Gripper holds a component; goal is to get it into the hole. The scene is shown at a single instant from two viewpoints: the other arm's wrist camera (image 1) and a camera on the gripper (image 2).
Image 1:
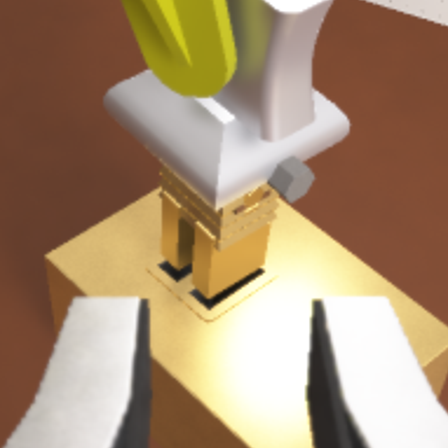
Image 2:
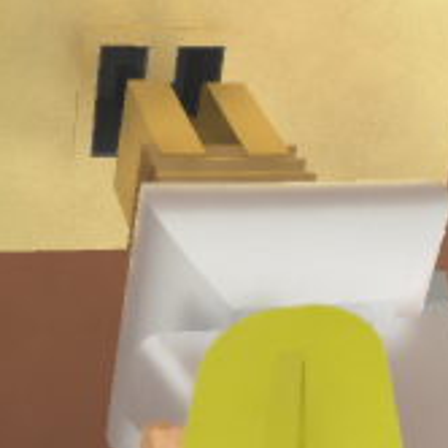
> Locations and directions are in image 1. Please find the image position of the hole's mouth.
(211, 268)
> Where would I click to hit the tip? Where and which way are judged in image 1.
(212, 261)
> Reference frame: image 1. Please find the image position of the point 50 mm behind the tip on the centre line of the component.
(225, 125)
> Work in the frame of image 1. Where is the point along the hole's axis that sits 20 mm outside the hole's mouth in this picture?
(214, 219)
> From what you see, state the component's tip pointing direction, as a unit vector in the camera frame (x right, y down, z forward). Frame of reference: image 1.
[-0.05, 0.60, 0.80]
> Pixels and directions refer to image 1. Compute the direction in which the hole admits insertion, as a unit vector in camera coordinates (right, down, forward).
[-0.02, 0.61, 0.79]
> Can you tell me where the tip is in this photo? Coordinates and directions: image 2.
(176, 132)
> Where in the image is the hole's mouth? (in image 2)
(156, 103)
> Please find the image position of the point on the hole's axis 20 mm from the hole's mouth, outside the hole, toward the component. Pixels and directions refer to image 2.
(181, 161)
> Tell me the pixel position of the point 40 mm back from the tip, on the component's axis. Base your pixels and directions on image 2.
(245, 265)
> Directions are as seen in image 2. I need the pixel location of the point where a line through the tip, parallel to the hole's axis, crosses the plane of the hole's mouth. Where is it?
(168, 113)
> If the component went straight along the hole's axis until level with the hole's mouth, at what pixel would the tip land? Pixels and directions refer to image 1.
(211, 276)
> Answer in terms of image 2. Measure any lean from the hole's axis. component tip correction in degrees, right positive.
1.9
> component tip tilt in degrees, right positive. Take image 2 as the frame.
-1.9
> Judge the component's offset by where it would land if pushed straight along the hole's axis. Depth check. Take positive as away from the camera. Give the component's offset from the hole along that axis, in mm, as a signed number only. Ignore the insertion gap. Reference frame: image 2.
+3.0
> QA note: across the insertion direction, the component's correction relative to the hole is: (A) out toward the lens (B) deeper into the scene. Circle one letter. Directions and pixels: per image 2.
A
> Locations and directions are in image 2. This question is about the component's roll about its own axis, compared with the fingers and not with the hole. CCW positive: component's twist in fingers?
-21.1°
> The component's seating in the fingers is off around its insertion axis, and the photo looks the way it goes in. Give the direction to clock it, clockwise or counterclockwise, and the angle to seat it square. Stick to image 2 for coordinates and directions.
counterclockwise, 21.1°
